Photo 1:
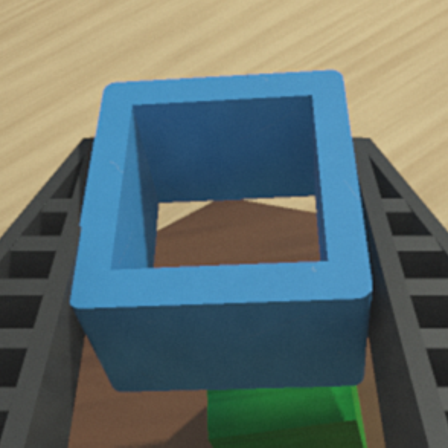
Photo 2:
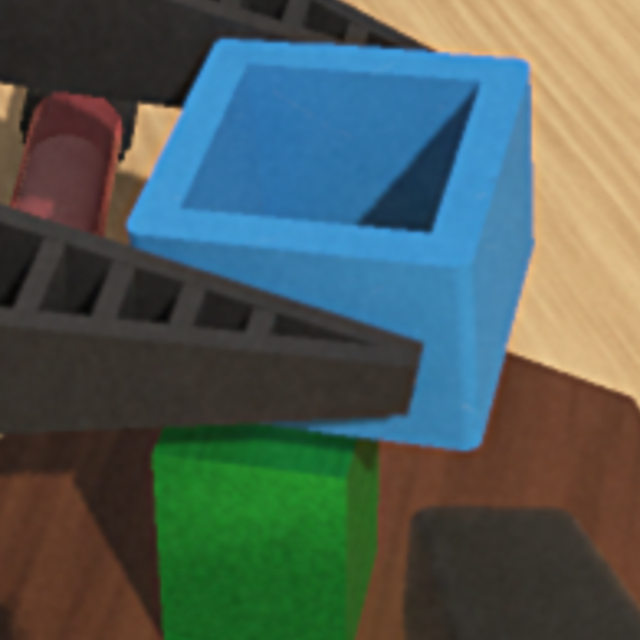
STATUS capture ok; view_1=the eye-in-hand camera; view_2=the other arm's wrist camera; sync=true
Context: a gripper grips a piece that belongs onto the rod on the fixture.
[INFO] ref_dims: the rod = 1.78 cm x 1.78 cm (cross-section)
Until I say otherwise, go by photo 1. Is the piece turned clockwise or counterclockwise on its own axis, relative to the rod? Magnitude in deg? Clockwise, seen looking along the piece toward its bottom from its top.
3.4 degrees clockwise
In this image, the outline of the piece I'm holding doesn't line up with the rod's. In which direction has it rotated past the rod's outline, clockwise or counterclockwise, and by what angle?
Clockwise, 3.4°.
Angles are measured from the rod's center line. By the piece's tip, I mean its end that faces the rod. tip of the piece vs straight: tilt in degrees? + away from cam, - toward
+4.4°
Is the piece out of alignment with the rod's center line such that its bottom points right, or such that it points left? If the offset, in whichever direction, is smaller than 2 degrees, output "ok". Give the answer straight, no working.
Left
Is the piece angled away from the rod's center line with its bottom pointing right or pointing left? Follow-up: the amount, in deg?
5.9 degrees left
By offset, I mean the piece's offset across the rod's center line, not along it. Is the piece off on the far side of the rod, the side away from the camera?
Yes
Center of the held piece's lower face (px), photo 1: (236, 271)
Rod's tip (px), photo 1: (274, 355)
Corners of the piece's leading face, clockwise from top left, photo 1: (134, 181), (340, 171), (366, 386), (109, 393)
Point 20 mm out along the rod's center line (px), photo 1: (243, 271)
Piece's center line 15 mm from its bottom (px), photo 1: (225, 205)
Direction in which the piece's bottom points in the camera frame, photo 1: [0.09, 0.71, 0.69]
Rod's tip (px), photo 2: (268, 406)
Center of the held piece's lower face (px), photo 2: (350, 322)
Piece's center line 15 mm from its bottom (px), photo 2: (338, 195)
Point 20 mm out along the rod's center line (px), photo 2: (264, 227)
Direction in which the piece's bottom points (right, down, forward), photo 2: [0.14, 0.79, 0.60]
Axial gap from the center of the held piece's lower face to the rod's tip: 9 mm
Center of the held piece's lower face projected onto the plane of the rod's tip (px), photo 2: (350, 398)
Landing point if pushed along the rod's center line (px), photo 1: (249, 306)
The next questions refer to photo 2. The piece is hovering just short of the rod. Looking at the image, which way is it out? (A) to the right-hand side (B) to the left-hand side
A
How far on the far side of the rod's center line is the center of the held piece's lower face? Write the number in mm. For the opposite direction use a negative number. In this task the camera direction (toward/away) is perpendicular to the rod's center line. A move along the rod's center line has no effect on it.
+1
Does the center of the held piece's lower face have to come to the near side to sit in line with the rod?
Yes
